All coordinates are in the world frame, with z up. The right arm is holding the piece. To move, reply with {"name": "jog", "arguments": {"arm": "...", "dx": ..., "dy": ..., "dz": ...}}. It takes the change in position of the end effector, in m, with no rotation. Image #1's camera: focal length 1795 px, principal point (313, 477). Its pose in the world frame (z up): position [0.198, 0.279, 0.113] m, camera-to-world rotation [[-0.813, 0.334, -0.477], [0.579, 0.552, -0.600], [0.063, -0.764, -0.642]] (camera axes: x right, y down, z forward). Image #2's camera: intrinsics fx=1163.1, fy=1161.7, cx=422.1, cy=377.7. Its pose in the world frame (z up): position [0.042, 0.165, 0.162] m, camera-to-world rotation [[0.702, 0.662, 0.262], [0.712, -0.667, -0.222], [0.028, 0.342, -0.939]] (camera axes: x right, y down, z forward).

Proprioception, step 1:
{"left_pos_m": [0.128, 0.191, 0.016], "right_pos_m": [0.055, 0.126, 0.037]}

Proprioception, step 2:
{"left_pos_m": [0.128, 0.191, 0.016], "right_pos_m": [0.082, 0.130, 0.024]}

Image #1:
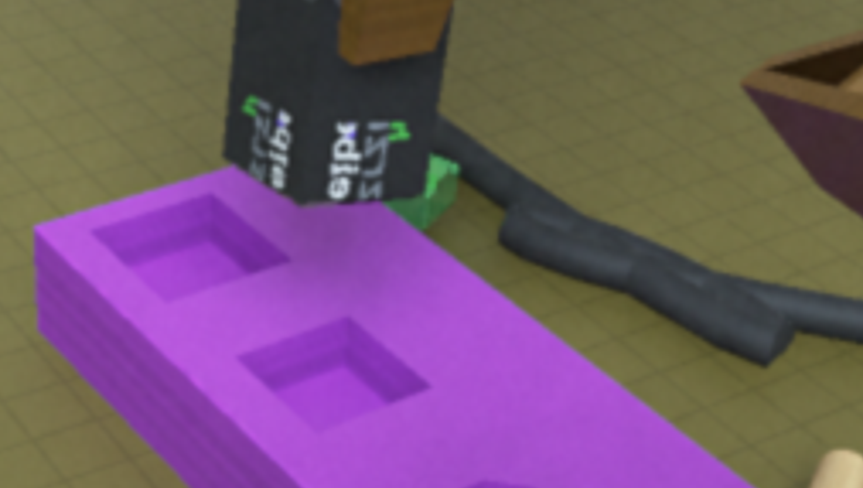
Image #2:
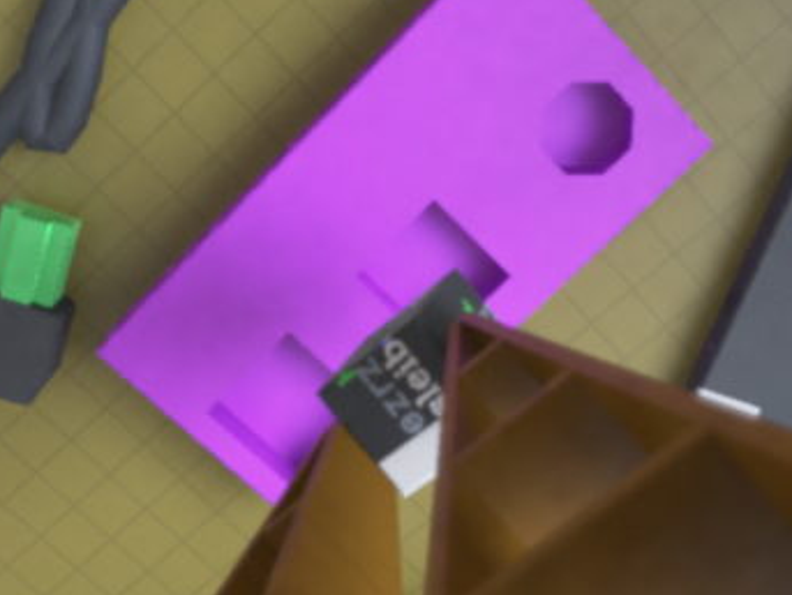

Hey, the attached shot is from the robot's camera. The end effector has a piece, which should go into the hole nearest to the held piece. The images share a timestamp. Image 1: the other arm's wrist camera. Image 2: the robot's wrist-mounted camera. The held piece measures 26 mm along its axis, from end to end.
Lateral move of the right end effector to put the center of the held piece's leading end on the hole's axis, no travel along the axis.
{"name": "jog", "arguments": {"arm": "right", "dx": -0.003, "dy": 0.001, "dz": 0.000}}
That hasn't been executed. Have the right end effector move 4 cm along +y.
{"name": "jog", "arguments": {"arm": "right", "dx": 0.000, "dy": 0.040, "dz": 0.000}}
